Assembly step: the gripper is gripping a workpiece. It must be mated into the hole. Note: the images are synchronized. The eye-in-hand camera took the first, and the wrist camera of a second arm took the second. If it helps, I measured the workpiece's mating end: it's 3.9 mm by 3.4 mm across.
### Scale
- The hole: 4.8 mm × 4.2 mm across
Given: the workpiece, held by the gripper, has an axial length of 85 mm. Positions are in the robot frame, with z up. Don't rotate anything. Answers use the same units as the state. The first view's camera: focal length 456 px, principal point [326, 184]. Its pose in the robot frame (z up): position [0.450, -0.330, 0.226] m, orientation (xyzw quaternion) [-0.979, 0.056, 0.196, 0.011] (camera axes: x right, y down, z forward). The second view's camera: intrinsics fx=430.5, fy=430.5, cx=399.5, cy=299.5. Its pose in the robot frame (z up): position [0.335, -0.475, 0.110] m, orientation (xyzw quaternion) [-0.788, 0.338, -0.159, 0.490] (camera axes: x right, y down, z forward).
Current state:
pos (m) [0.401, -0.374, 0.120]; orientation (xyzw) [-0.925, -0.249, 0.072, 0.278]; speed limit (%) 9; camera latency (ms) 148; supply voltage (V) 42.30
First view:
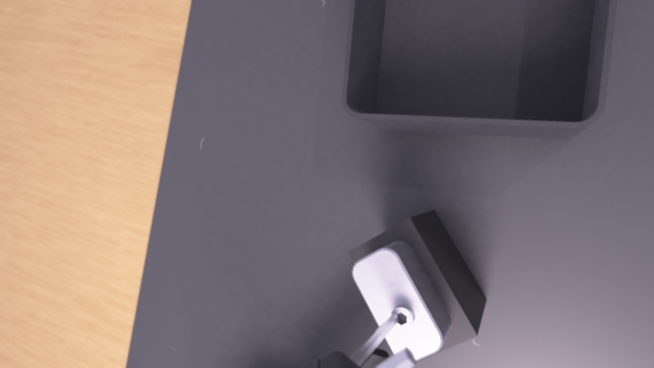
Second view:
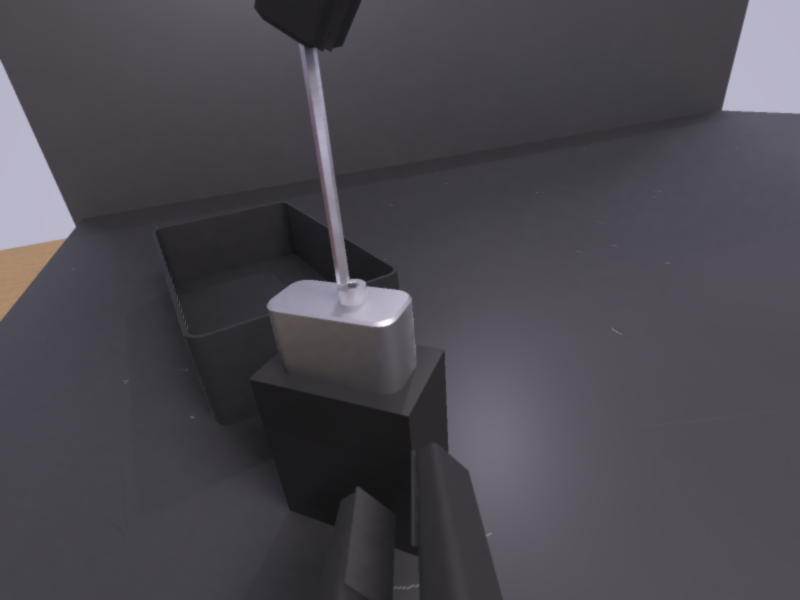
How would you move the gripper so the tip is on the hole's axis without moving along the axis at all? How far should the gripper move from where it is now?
[0.002, -0.001, 0.000]

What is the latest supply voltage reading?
42.30 V

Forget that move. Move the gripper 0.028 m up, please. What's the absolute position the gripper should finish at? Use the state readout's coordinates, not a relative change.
[0.401, -0.374, 0.148]
